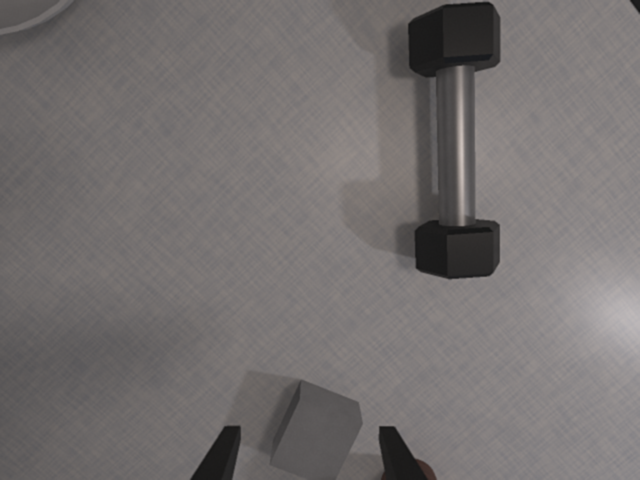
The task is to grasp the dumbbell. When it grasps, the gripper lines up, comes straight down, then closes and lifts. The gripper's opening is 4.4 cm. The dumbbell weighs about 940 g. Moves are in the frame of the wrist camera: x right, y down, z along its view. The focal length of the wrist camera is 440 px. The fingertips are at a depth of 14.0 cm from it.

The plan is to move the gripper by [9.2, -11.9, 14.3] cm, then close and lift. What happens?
It slips out of the fingers as they lift.
